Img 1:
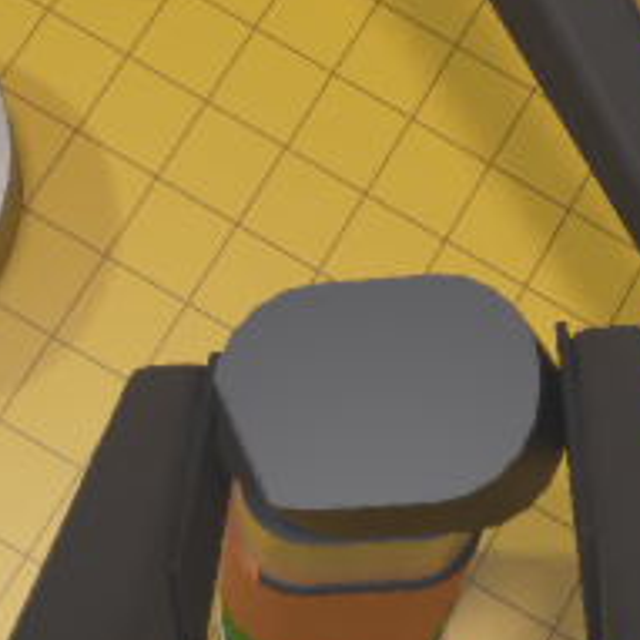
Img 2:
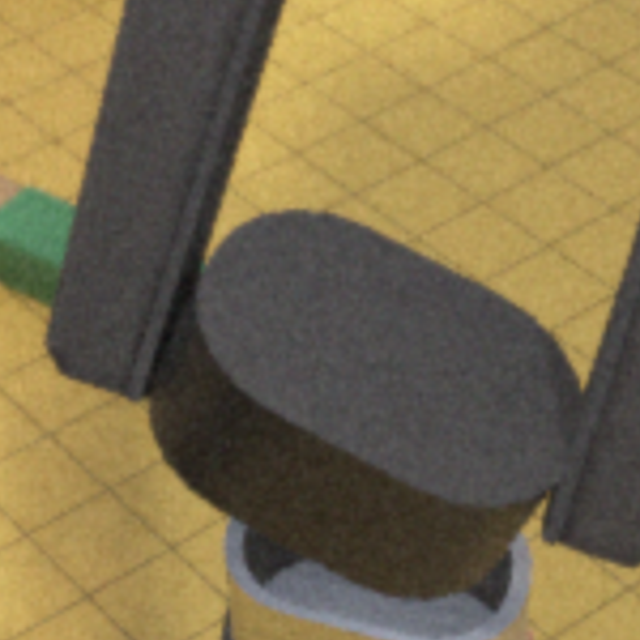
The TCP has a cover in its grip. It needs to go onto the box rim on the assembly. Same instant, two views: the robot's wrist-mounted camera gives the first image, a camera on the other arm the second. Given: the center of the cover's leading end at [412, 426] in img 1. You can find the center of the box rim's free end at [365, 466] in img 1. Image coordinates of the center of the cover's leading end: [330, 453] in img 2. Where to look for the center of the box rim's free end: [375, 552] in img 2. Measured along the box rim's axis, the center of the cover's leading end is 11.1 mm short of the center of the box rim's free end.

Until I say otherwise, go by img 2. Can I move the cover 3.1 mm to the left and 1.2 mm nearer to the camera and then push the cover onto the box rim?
Not yet. That move goes the wrong way. Tilt the cover's back end 20 degrees to the left, pivoting on its leading end. Roll it 4 degrees anticlockwise, as seen from its back end. Move the cover 3.1 mm to the right and 1.2 mm nearer to the camera. Then guide it straight on.

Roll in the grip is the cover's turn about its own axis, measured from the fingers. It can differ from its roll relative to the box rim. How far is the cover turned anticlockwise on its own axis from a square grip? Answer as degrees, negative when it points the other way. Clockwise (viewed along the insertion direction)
-4

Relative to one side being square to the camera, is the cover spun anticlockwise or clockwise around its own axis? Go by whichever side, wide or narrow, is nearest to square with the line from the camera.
Anticlockwise
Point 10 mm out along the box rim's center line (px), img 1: [373, 430]
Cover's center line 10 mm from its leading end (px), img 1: [382, 398]
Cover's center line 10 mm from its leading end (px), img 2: [376, 376]
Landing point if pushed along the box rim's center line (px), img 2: [333, 539]
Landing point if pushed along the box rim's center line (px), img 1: [401, 467]
